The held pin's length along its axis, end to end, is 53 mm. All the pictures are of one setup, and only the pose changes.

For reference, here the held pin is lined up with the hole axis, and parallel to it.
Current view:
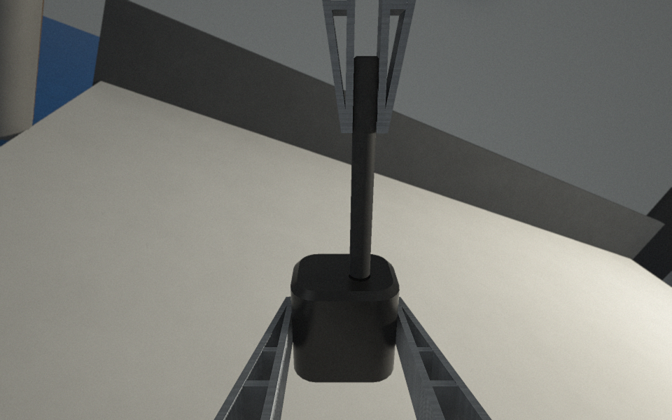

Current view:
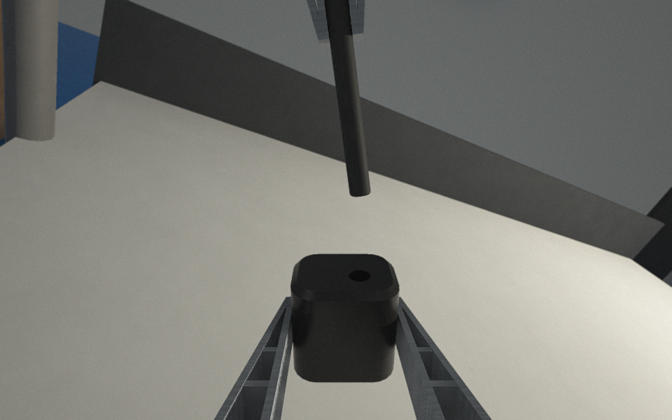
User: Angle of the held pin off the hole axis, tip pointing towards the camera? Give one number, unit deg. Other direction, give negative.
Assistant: 6
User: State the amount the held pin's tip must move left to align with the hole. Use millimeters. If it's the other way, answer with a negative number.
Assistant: 0

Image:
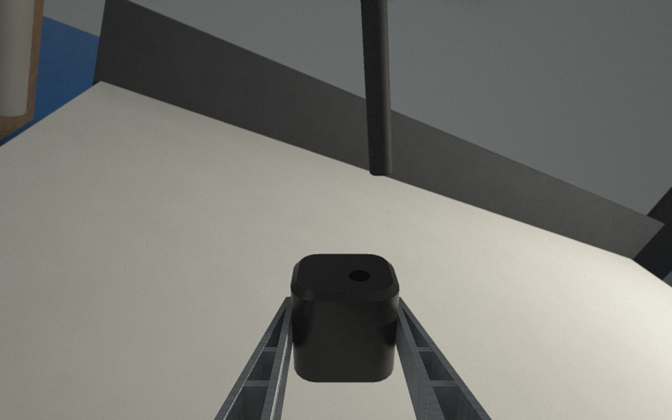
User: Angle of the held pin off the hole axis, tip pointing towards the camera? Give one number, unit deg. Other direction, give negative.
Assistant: 1
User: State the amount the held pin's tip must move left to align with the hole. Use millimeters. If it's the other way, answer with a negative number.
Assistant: 4
